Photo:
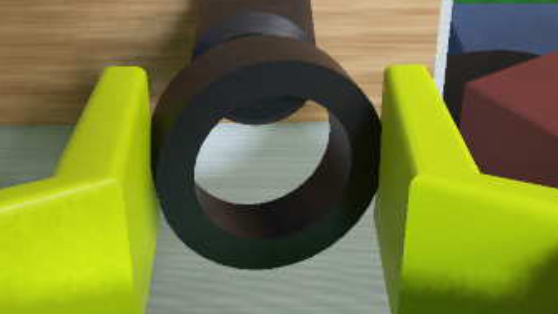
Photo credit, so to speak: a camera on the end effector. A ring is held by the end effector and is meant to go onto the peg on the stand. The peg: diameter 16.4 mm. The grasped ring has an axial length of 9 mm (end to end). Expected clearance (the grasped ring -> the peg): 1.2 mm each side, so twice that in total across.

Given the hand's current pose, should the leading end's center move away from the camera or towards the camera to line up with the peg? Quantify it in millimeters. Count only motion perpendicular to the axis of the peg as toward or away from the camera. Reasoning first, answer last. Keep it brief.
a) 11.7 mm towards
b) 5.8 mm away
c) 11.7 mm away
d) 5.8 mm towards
Leading end at (257, 138), peg at (254, 77)
Gap along the axis ≈ 5.2 mm
Pushed straight on, it lands at (257, 117)
Its miss has a component of 39.4 px away from the camera
Scale that way ≈ 6.84 px/mm
Offset = 39.4 / 6.84 = 5.8 mm
Final answer: d
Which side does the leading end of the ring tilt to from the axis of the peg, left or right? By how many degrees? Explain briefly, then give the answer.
Leading end at (257, 138)
10 mm back along its center line: (277, 176)
If it were straight, that would be at (256, 184)
The difference has a component of 20.6 px right
At about 8.73 px/mm, that's 20.6 / 8.73 = 2.4 mm
Its back end leans asin(2.4 / 10) = 14° that way, so its leading end points left
Final answer: 14° left
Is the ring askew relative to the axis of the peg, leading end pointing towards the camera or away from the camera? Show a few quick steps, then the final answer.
Leading end at (257, 138)
10 mm back along its center line: (277, 176)
If it were straight, that would be at (256, 184)
The difference has a component of 6.5 px towards the camera
At about 7.22 px/mm, that's 6.5 / 7.22 = 0.9 mm
Its back end leans asin(0.9 / 10) = 5° that way, so its leading end points away from the camera
Final answer: away
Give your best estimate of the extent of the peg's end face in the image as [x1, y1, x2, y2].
[205, 33, 303, 119]
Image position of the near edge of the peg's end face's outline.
(255, 33)
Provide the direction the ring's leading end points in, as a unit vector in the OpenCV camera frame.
[-0.26, -0.42, 0.87]
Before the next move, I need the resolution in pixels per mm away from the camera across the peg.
7.0
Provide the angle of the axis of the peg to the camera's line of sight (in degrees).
28
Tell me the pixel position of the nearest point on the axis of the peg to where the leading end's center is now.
(254, 97)
